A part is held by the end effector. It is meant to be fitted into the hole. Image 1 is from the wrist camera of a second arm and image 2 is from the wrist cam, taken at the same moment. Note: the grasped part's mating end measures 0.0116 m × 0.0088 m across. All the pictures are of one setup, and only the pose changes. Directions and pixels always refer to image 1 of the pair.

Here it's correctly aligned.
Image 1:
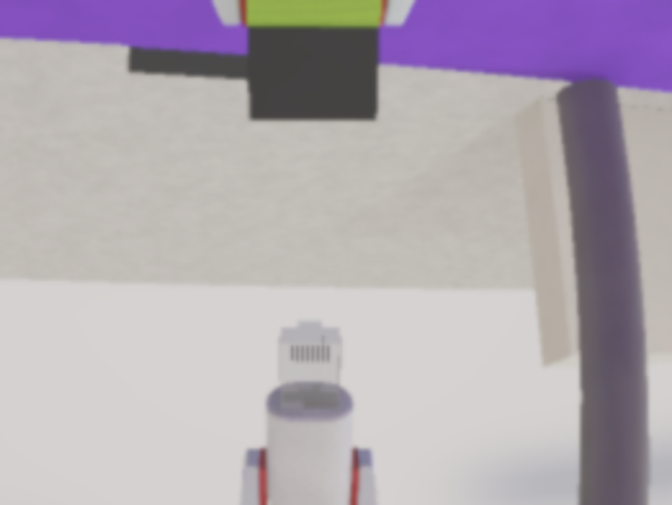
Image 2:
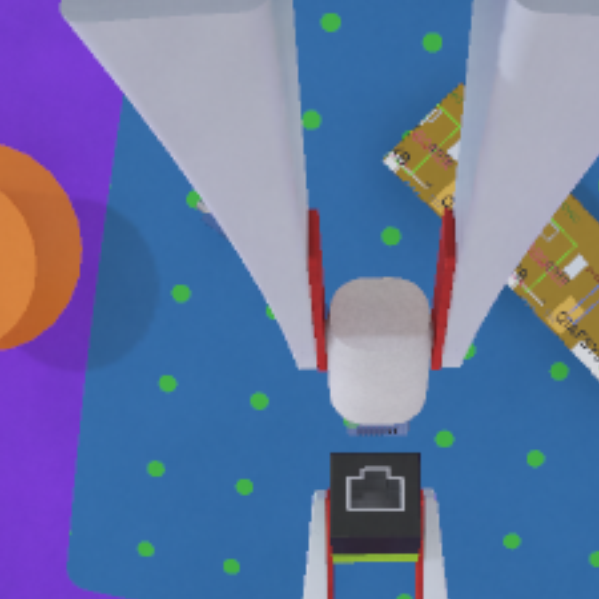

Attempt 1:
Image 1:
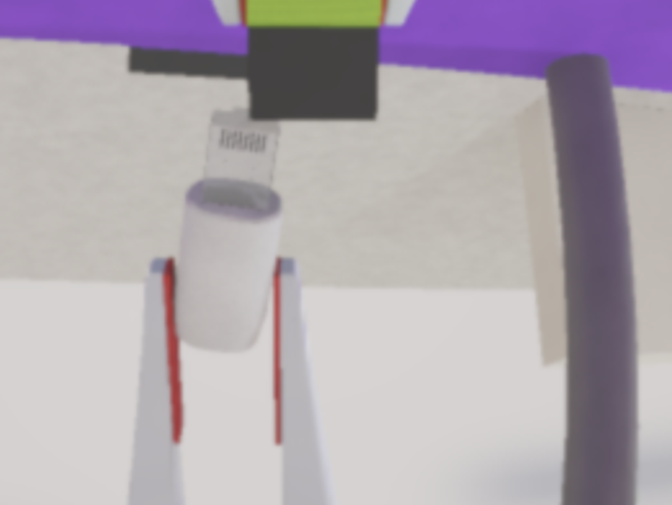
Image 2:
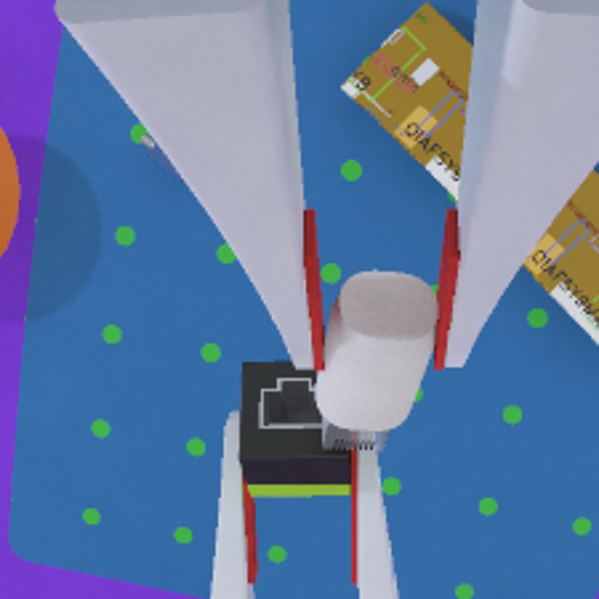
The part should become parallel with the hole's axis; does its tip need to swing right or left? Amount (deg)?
8° left

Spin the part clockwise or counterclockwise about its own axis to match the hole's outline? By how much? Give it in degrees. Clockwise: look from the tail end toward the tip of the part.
0°

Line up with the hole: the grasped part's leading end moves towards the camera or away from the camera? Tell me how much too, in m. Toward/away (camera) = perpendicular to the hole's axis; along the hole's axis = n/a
0.0061 m away

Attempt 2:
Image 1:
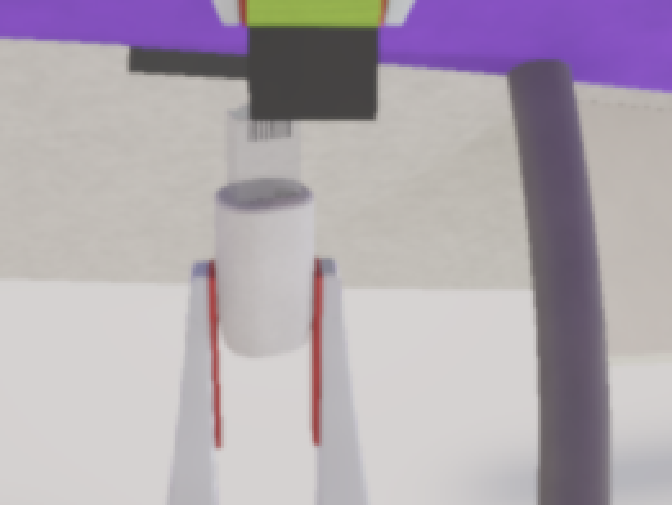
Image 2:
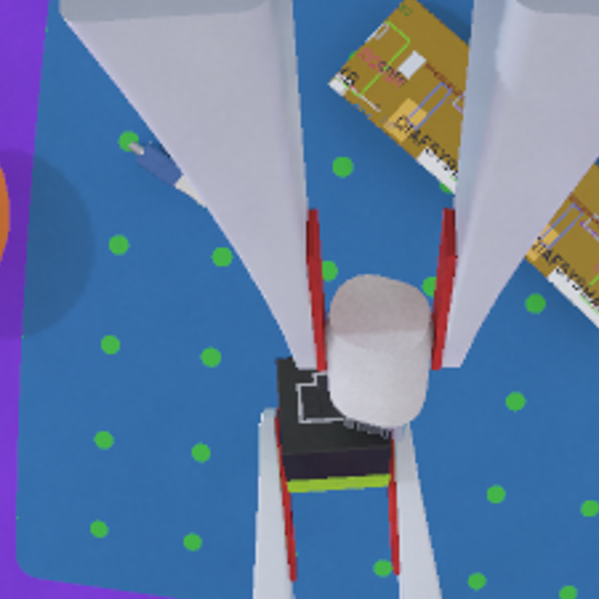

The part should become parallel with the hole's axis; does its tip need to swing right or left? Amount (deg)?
0°

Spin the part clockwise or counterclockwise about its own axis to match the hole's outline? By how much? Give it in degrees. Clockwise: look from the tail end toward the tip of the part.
21° counterclockwise

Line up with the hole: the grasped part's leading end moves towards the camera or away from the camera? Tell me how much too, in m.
0.0045 m away

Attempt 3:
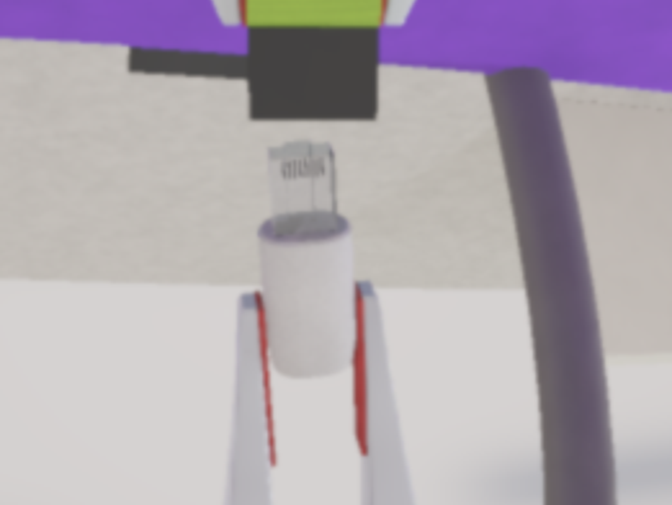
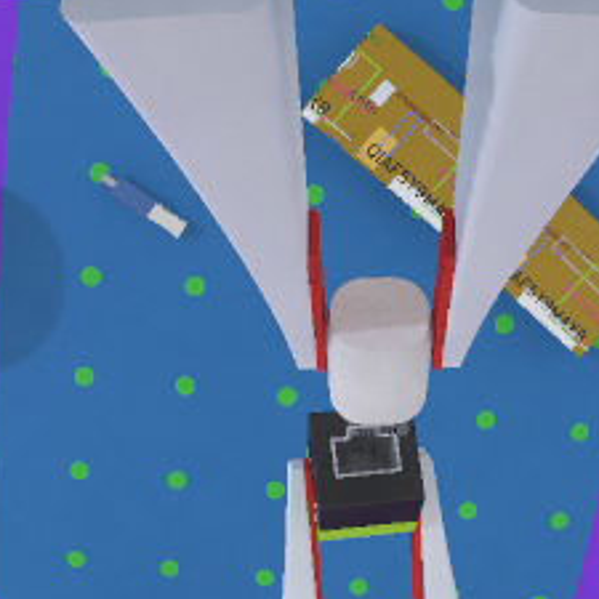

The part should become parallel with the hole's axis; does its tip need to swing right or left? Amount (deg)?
3° right

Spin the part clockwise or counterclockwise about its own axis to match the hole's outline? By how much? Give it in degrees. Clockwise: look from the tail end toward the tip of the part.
7° counterclockwise

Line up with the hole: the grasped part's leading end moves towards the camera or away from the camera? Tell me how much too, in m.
0.0034 m towards
